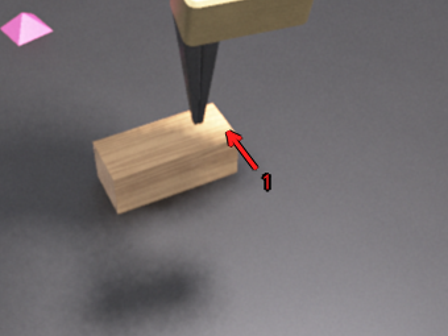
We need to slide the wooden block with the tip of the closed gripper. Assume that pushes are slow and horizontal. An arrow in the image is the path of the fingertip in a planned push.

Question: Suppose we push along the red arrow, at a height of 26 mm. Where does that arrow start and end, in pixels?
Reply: From (255, 167) to (228, 133)

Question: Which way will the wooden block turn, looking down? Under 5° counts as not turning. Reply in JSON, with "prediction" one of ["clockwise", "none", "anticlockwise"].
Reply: {"prediction": "anticlockwise"}
